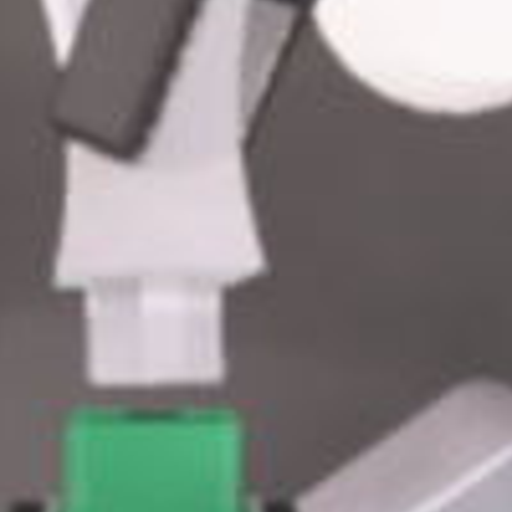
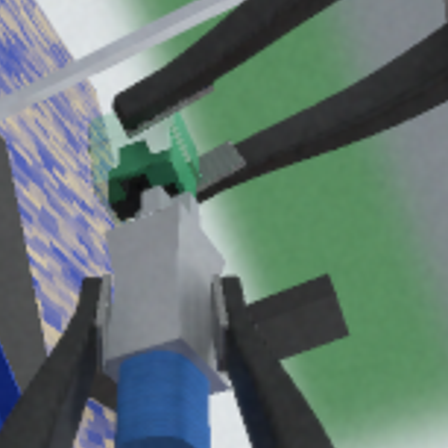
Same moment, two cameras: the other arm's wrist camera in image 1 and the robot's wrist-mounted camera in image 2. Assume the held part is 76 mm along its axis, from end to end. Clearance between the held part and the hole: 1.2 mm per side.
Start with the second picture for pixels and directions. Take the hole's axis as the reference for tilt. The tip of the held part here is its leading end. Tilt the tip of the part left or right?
Left
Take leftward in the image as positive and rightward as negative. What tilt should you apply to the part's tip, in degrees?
2°
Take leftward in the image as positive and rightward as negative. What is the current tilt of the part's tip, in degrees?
-2°
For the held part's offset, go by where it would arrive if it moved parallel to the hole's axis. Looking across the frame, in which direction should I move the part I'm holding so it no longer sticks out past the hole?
To the left.
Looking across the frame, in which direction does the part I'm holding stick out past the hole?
To the right.
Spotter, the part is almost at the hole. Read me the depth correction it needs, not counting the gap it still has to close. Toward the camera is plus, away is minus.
-2.6 mm
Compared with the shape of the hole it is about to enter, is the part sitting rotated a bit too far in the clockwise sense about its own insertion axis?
No
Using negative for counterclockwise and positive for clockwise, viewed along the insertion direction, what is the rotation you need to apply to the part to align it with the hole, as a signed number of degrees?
+8°
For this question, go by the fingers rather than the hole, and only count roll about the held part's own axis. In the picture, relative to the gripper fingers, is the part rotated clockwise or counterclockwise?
It's rotated counterclockwise.
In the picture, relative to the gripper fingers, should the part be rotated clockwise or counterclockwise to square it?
It should be rotated clockwise.
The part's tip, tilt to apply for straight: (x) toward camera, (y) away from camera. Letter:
y
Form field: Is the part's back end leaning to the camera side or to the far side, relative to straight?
The back end leans 2° to the far side.
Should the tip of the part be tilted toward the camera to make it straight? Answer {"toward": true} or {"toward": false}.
{"toward": false}
